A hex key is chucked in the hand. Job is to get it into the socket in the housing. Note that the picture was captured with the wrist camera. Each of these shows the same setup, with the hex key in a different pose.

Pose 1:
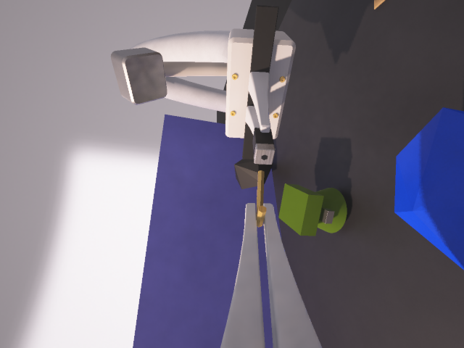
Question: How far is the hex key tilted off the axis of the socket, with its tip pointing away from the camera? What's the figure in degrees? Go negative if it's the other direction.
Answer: -3
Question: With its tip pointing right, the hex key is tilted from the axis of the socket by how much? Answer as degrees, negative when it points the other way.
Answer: 6
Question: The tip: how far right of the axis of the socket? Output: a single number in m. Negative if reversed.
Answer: -0.0030
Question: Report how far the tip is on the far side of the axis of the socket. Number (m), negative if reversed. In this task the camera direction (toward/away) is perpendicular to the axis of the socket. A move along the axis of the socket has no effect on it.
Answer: 0.0004
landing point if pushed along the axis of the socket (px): (259, 158)
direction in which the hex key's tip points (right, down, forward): [0.11, -0.74, 0.66]

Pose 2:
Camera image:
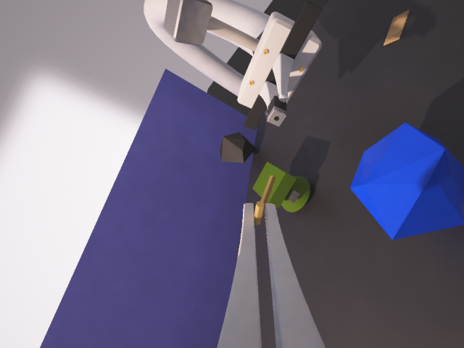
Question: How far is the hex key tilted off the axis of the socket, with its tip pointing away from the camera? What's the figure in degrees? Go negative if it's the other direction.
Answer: 7
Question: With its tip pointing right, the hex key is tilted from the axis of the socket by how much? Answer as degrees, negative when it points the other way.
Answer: 12
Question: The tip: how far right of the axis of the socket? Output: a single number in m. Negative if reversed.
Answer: -0.0019
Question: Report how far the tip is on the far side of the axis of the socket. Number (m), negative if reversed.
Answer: -0.0012
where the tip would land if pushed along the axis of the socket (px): (274, 117)
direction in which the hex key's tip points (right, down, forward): [0.36, -0.61, 0.71]

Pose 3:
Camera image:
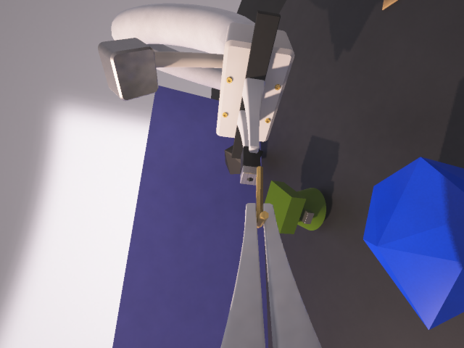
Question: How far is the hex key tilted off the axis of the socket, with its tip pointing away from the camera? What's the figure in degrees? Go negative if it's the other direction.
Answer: -6
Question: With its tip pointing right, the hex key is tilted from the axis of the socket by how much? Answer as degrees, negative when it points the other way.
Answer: 2
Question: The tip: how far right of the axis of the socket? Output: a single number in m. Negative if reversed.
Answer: 0.0059
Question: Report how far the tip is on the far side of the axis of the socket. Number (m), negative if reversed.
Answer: -0.0160
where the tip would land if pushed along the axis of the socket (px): (259, 162)
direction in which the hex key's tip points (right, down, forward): [0.08, -0.85, 0.52]

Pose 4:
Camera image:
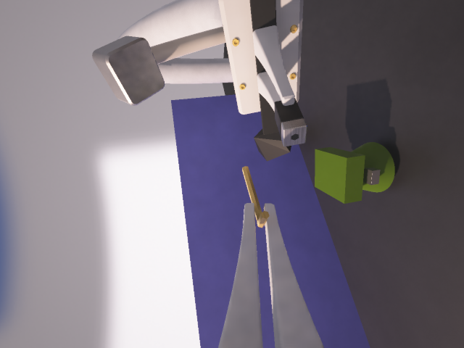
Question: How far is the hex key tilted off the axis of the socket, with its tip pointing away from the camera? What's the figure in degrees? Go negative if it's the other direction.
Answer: -10
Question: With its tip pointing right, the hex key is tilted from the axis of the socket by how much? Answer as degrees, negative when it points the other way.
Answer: -6
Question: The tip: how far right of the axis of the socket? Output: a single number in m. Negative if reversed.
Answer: -0.0288
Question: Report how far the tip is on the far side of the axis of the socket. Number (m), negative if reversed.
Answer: 0.0121
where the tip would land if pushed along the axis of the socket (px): (244, 165)
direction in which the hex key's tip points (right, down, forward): [-0.22, -0.84, 0.49]

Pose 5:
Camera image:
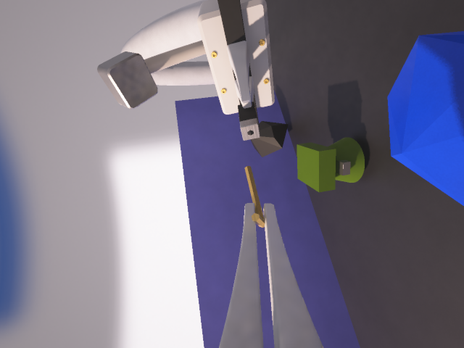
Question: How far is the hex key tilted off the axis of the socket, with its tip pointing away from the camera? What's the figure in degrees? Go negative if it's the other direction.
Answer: -9
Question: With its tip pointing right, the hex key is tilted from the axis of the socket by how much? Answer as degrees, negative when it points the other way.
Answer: -5
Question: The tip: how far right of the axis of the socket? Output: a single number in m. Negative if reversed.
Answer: -0.0046
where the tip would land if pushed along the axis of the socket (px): (243, 133)
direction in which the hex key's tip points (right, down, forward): [-0.17, -0.85, 0.49]

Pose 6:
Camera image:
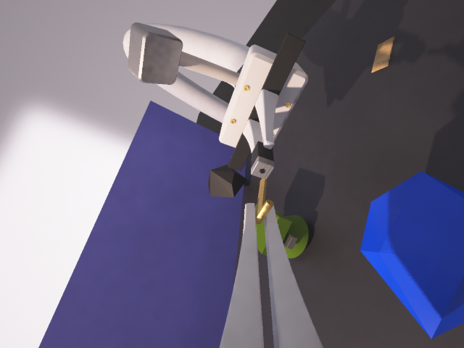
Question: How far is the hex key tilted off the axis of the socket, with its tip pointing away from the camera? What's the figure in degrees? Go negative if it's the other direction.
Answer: 9
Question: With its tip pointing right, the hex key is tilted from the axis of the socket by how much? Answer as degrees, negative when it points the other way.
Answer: 5
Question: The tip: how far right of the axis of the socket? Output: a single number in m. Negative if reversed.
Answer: 0.0005
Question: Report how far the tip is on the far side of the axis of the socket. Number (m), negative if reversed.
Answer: -0.0013
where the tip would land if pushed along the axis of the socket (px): (263, 169)
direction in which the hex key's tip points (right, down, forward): [0.18, -0.53, 0.83]

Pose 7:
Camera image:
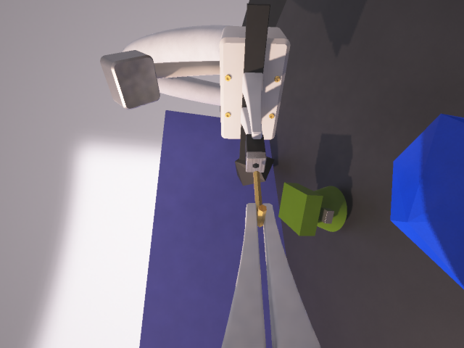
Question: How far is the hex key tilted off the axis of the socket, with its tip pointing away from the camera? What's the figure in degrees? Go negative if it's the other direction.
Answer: 0
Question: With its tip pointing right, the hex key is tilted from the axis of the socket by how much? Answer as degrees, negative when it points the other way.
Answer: 0
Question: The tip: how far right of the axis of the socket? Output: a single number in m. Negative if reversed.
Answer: 0.0000
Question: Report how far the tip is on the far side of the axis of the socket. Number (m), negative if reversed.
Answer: 0.0000
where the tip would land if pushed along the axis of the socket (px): (255, 165)
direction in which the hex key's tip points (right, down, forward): [0.02, -0.73, 0.69]

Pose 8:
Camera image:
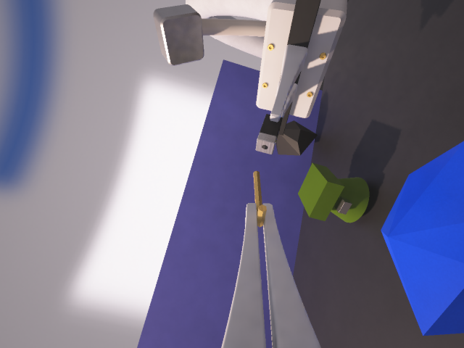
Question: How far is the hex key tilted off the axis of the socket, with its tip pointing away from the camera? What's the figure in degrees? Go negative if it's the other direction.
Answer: 13
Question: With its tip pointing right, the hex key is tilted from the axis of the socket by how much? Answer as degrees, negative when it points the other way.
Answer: -16
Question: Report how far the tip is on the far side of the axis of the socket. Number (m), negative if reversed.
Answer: -0.0015
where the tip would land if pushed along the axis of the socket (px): (265, 145)
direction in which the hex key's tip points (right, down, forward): [0.02, -0.73, 0.69]
